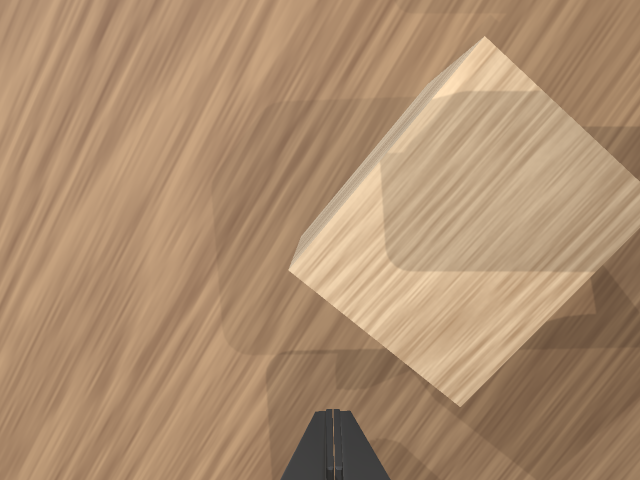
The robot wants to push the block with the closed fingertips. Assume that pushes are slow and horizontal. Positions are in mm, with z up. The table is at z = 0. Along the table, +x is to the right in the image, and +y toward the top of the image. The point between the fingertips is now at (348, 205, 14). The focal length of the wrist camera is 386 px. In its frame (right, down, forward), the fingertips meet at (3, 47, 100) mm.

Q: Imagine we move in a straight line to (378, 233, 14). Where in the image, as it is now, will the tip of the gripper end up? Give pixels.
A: (457, 319)

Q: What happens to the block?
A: It slides, and turns counterclockwise by about 25° (seen from above).

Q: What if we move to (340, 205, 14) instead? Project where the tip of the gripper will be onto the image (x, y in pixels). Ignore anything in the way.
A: (304, 422)

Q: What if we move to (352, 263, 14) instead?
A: (355, 199)
